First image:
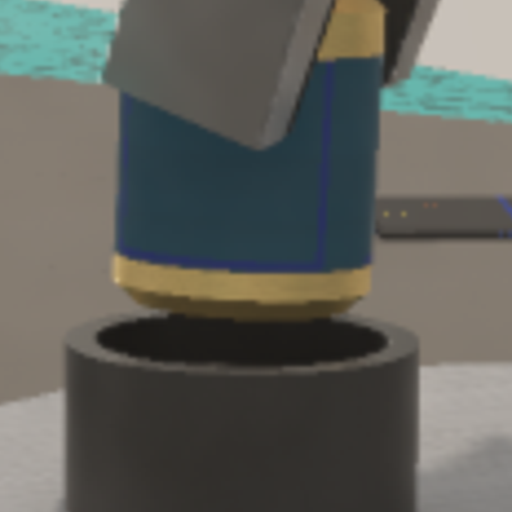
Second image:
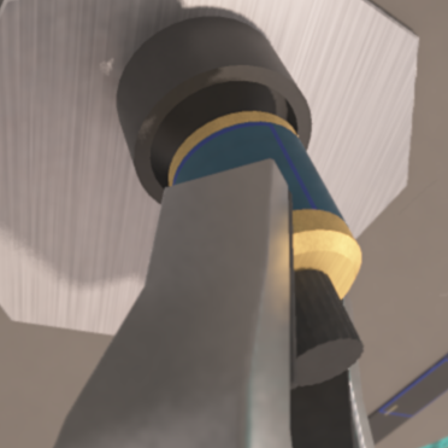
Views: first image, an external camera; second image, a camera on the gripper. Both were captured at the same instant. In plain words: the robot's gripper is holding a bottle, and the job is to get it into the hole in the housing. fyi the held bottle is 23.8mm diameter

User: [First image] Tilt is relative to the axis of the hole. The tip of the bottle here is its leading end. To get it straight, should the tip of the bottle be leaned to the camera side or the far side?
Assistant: Lean it 3° to the far side.
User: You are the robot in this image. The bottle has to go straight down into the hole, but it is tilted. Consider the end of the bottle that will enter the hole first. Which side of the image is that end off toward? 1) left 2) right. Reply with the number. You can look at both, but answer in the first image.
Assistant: 1
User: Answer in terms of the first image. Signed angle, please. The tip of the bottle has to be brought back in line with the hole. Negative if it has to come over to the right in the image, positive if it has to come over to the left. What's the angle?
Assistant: -2°
